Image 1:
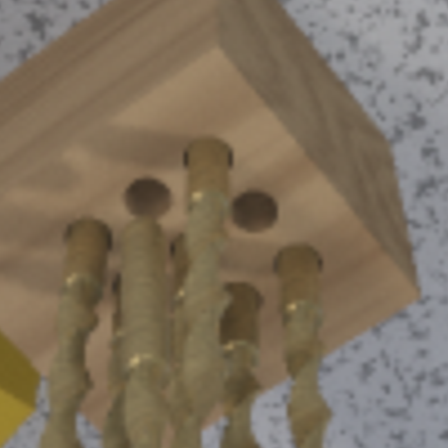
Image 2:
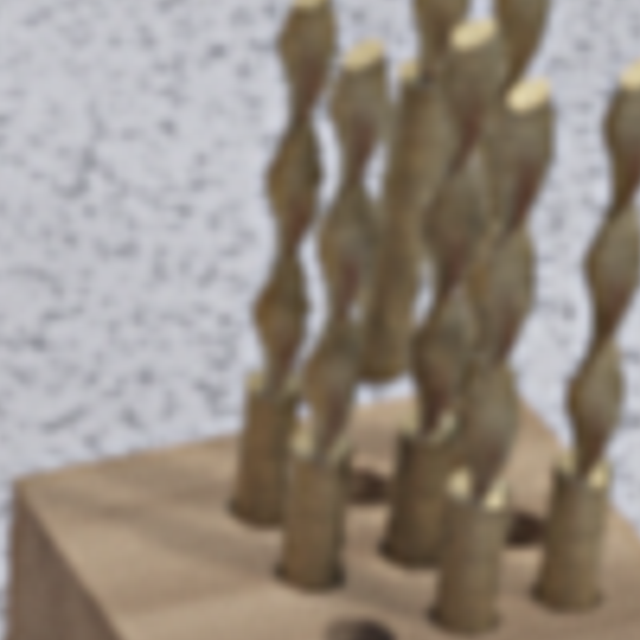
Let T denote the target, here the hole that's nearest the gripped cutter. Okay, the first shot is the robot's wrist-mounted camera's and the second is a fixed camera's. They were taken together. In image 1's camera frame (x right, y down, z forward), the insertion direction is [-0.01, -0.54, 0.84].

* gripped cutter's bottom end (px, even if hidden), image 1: (143, 233)
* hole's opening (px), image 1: (147, 199)
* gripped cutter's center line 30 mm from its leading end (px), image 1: (148, 396)
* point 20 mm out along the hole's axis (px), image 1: (140, 294)
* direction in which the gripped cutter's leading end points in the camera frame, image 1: [-0.06, -0.53, 0.84]
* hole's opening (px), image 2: (363, 488)
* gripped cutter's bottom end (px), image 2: (376, 374)
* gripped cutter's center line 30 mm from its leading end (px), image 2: (435, 32)
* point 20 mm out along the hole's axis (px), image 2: (387, 269)
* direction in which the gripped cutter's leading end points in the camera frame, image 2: [-0.07, 0.79, 0.61]
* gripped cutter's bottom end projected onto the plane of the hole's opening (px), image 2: (364, 479)
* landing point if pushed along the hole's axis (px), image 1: (146, 189)
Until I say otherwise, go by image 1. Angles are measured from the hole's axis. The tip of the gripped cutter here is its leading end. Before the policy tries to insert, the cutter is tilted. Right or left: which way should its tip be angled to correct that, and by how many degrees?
Right, 3 degrees
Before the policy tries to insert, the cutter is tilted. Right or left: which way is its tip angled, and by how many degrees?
Left, 3 degrees
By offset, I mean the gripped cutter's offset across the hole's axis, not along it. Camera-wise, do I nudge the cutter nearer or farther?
farther
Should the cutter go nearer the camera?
No
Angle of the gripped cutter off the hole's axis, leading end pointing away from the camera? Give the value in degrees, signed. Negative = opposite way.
1
